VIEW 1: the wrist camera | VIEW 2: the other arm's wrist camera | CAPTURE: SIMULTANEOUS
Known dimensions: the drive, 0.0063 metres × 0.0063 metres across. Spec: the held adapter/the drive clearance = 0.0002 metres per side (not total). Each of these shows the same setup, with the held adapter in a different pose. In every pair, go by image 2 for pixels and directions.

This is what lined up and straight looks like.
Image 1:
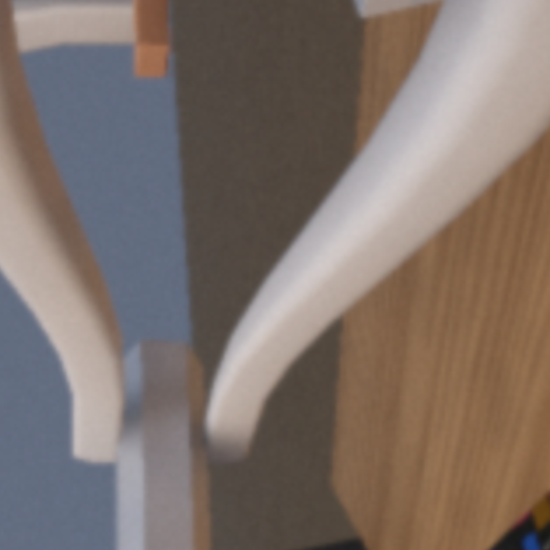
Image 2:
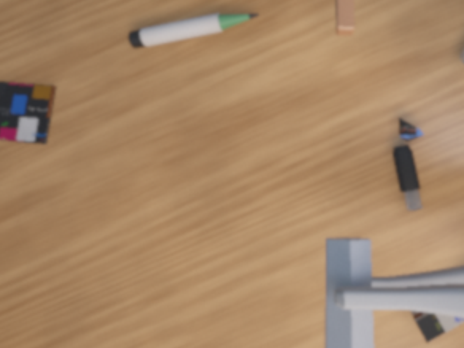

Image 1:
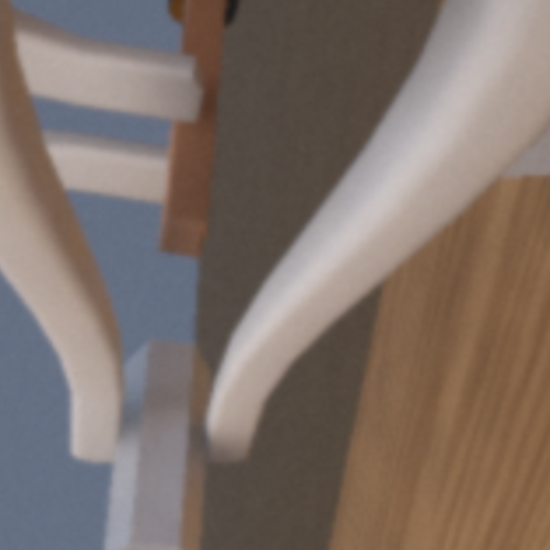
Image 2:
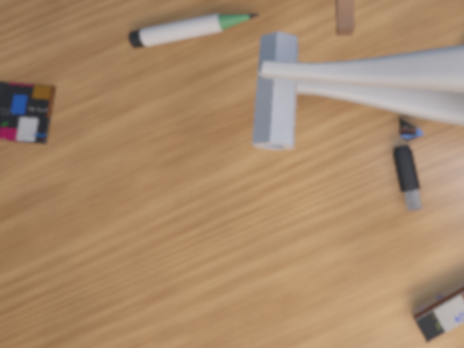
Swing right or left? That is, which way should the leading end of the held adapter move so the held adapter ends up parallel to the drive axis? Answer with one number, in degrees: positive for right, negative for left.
-1
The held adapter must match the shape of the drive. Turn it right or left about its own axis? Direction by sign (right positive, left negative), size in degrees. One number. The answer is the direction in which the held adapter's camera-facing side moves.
5
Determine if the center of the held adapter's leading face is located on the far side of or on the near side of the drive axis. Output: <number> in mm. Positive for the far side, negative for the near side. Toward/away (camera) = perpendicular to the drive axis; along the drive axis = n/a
2.0

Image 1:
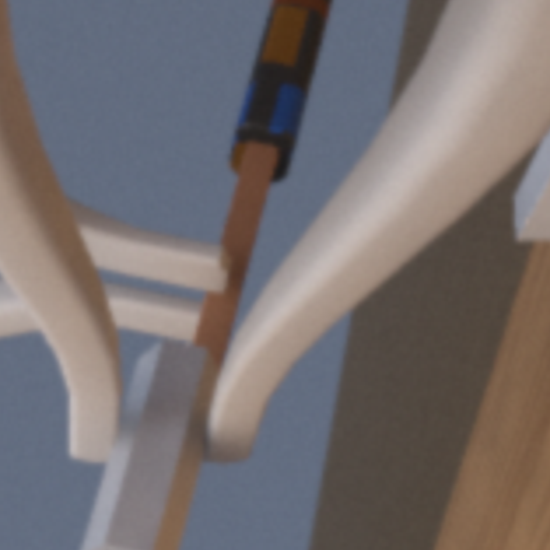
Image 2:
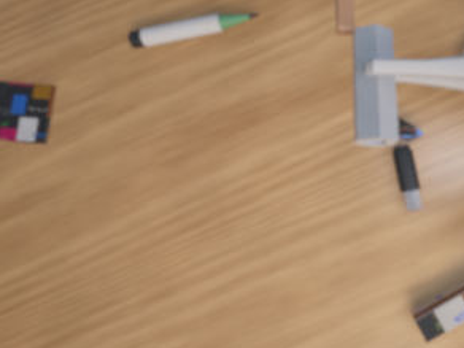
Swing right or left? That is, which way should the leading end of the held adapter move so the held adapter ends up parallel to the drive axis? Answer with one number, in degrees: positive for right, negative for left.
0
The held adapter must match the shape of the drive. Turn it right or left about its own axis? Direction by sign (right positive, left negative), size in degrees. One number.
0
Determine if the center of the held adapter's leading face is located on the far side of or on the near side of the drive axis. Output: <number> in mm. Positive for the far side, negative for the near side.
-2.1

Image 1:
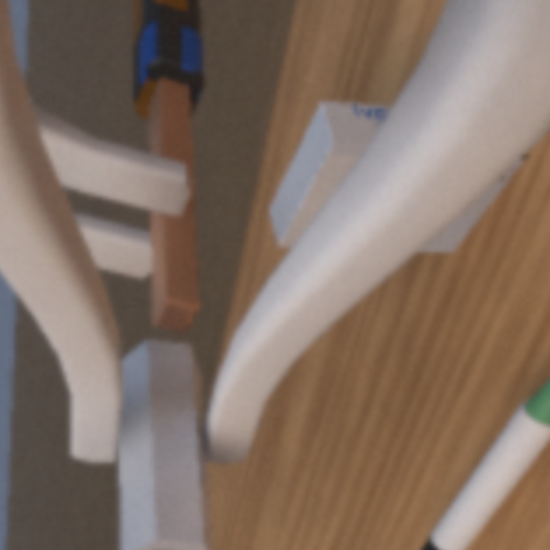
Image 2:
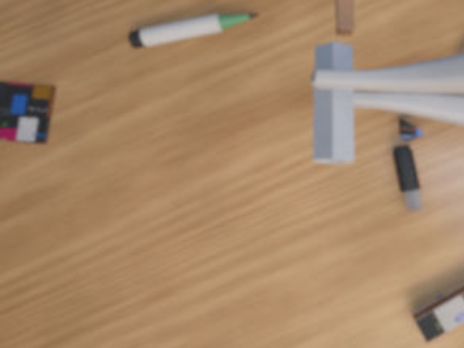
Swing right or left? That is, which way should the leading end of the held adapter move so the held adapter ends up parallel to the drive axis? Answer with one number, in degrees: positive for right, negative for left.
0
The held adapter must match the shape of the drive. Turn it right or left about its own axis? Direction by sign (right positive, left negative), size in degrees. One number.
6
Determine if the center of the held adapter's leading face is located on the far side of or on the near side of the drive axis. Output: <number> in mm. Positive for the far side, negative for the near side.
-2.0

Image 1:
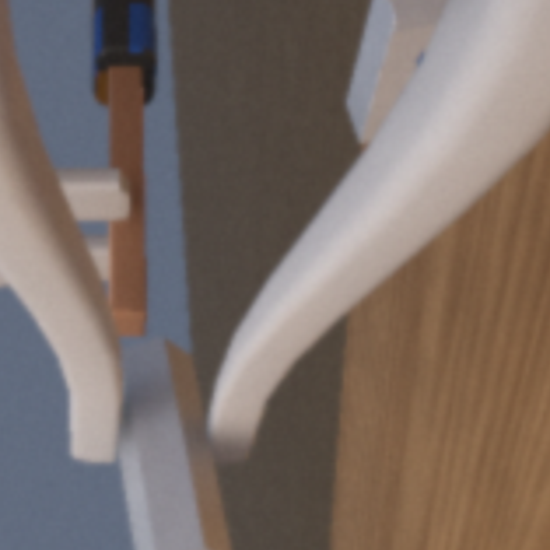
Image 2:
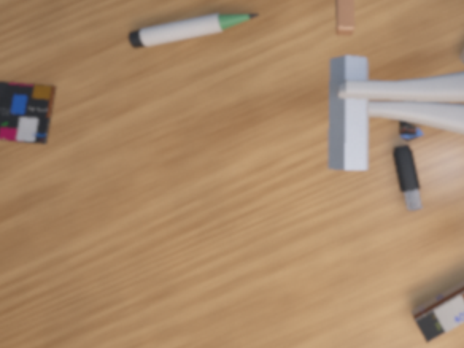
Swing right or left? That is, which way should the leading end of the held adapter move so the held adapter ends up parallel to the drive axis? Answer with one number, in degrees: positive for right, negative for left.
-1
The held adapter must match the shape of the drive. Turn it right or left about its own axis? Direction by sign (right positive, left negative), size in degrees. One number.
15
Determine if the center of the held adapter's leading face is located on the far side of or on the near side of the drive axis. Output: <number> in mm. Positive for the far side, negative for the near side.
3.4
